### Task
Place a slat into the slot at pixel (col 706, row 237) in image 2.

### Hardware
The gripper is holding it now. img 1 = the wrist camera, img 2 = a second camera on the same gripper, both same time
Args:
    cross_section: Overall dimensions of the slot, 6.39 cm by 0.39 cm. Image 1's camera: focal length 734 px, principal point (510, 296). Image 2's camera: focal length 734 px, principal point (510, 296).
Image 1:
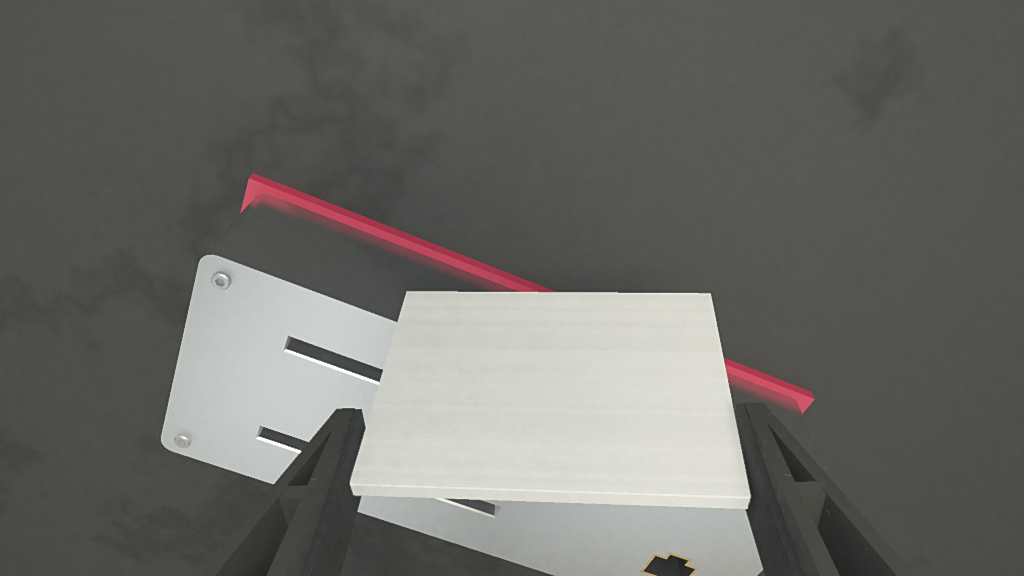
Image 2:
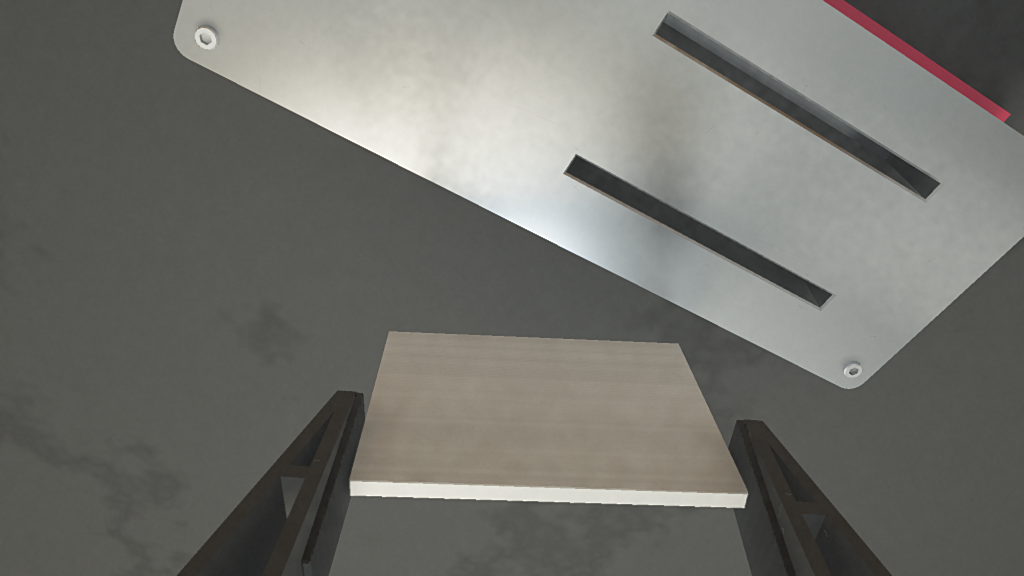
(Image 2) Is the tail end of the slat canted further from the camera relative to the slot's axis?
no

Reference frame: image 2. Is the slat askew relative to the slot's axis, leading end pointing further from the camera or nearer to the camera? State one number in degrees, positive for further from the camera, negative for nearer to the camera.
8

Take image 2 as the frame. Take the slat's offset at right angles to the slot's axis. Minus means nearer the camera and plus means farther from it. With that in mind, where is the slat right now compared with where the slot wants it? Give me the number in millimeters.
+16.8 mm

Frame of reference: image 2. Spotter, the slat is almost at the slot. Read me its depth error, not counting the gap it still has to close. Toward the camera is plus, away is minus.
-16.8 mm

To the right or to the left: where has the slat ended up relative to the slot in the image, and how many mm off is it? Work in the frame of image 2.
To the left, 39.0 mm

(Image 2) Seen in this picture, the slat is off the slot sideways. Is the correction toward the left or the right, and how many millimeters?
Toward the right, 39.0 mm

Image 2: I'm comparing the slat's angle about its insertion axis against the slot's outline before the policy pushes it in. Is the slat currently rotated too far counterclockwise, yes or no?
Yes.

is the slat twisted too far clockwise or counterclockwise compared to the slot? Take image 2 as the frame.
counterclockwise

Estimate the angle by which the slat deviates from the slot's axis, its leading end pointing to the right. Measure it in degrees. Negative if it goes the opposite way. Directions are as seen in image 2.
-4
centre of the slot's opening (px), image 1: (418, 390)
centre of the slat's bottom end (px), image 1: (555, 297)
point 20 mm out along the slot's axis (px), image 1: (403, 450)
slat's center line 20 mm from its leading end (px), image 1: (551, 365)
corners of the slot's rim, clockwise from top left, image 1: (289, 337), (546, 429), (539, 440), (285, 350)
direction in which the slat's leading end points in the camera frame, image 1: [0.08, -0.64, 0.76]
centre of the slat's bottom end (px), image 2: (534, 343)
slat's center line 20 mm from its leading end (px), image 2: (539, 393)
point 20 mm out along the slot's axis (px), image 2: (728, 291)
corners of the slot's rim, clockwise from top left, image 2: (576, 156), (833, 295), (820, 308), (565, 173)
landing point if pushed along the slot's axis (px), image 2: (534, 334)
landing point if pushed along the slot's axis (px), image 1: (555, 289)

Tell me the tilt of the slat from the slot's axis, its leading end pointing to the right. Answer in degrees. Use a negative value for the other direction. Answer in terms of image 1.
0
